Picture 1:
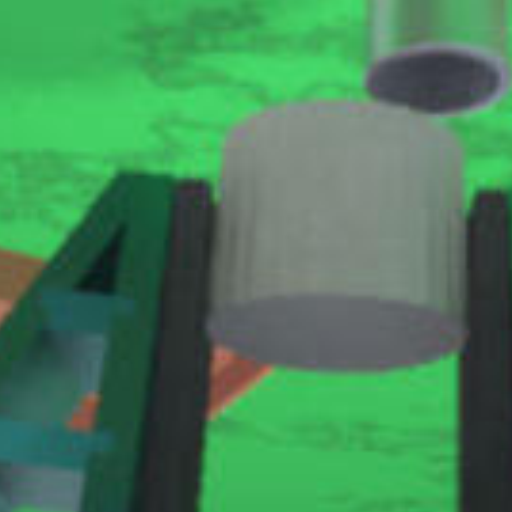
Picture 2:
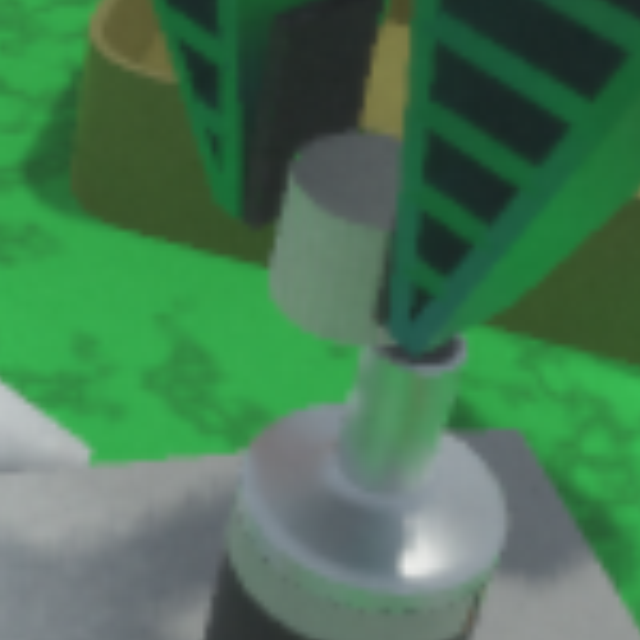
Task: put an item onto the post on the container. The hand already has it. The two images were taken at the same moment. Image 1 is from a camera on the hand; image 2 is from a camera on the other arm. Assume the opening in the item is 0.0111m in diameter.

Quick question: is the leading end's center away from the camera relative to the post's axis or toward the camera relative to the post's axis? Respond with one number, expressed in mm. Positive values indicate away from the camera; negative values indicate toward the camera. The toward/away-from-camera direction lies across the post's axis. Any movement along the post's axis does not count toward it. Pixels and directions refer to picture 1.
4.4
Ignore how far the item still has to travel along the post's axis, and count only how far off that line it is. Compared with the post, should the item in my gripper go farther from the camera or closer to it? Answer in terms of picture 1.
It should go closer to the camera.
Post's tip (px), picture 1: [438, 84]
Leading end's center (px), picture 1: [343, 154]
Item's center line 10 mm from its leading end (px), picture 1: [338, 278]
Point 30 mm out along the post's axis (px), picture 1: [441, 491]
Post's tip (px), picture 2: [417, 338]
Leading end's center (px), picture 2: [349, 294]
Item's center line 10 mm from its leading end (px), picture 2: [368, 216]
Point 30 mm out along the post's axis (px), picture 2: [486, 95]
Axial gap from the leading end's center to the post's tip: 3.5 mm
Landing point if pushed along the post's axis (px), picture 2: [342, 320]
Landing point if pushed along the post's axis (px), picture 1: [345, 113]
